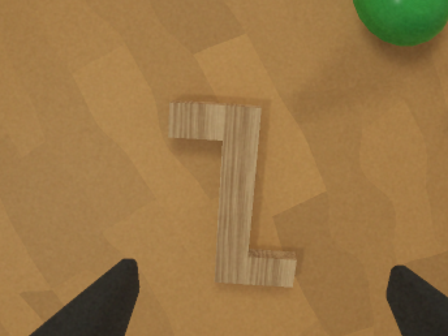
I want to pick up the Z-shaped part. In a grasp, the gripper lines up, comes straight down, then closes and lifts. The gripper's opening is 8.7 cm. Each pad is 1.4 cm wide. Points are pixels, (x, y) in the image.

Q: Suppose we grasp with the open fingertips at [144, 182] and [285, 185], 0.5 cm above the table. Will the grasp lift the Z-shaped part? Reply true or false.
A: true
